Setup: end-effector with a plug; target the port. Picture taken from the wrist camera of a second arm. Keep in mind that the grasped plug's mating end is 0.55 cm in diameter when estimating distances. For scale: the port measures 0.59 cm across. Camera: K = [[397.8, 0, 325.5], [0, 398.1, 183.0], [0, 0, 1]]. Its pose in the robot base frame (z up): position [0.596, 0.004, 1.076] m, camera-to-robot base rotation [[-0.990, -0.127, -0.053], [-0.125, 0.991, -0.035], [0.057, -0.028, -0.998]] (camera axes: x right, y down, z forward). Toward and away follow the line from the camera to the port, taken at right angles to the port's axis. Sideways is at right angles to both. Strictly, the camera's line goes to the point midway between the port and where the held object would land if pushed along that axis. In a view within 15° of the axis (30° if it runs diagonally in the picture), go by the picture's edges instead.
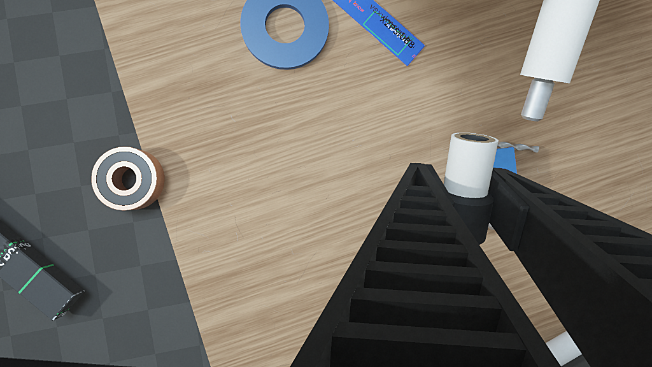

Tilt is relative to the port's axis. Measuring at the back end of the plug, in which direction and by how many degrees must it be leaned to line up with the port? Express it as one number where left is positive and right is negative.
+6°

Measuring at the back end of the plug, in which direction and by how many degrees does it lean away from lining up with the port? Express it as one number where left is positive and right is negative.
-6°

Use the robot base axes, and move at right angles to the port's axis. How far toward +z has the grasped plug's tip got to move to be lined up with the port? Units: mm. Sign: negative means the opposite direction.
22

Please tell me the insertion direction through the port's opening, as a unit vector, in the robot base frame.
[-0.09, 0.92, -0.37]

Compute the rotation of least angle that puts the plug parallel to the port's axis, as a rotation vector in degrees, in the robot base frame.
[0, 2, 6]

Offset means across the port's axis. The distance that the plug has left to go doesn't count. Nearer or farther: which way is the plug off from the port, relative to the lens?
Farther

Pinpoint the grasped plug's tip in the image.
(530, 119)

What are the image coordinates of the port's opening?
(474, 137)

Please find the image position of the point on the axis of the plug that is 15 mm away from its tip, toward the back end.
(549, 63)

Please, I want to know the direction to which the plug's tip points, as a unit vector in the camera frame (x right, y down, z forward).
[-0.16, 0.93, 0.34]

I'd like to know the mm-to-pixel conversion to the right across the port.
4.9

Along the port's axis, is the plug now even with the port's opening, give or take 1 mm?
yes

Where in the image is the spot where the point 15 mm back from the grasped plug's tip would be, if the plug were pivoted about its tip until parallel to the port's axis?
(543, 62)

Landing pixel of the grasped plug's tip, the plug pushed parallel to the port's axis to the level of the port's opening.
(530, 121)
